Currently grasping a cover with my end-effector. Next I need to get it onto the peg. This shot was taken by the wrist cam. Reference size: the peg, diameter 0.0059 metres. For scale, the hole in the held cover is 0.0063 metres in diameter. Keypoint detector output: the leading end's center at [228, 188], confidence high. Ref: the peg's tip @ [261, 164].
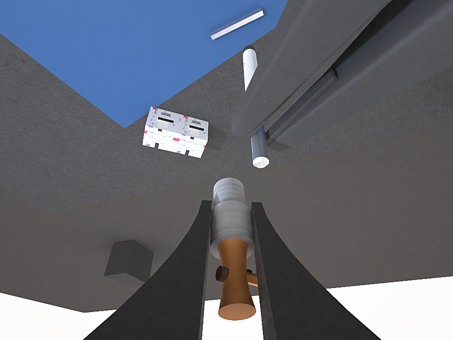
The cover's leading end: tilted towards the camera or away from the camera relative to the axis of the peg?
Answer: Away
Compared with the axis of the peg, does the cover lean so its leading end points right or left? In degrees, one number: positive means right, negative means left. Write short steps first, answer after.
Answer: Leading end at [228, 188]
30 mm back along its center line: [233, 255]
If it were straight, that would be at [227, 264]
The difference has a component of 6.7 px right
At about 3.24 px/mm, that's 6.7 / 3.24 = 2.1 mm
Its rear end leans asin(2.1 / 30) = 4° that way, so its leading end points left
=> -4
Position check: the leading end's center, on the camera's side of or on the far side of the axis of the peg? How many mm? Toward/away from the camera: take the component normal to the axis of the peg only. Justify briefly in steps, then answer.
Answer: Leading end at [228, 188], peg at [261, 164]
Gap along the axis ≈ 1.3 mm
Pushed straight on, it lands at [228, 186]
Its miss has a component of 20.1 px away from the camera
Scale that way ≈ 1.69 px/mm
Offset = 20.1 / 1.69 = 11.9 mm
=> Far side, 11.9 mm
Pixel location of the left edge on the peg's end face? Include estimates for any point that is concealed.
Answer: [256, 164]
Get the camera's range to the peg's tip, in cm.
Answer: 8.9 cm
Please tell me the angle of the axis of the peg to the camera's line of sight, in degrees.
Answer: 48°
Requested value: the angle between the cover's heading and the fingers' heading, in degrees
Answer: 8°
